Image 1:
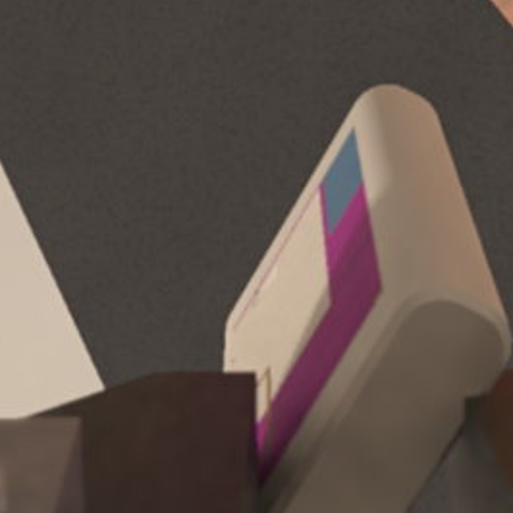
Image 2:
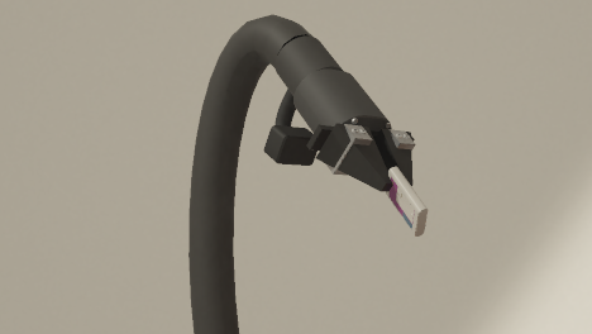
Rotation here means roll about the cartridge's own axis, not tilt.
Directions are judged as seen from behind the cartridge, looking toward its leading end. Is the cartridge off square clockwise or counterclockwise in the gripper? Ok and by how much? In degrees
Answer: 30 deg clockwise
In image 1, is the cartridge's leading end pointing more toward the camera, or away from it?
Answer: Away
